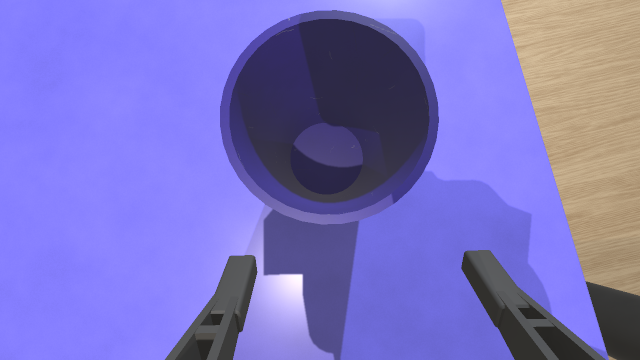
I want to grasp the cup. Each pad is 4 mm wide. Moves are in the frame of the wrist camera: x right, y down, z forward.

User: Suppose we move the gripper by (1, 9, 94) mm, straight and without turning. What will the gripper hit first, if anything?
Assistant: Nothing

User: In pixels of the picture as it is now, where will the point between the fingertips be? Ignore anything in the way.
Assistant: (341, 236)

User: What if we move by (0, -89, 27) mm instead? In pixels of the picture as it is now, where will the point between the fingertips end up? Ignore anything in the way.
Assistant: (350, 6)

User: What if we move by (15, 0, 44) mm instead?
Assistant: (381, 236)

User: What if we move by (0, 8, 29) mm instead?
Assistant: (349, 264)

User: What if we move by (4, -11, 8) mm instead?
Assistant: (370, 219)

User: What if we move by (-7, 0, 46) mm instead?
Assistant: (331, 235)

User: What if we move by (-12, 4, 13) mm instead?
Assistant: (317, 265)

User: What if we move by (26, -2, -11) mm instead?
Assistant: (462, 265)
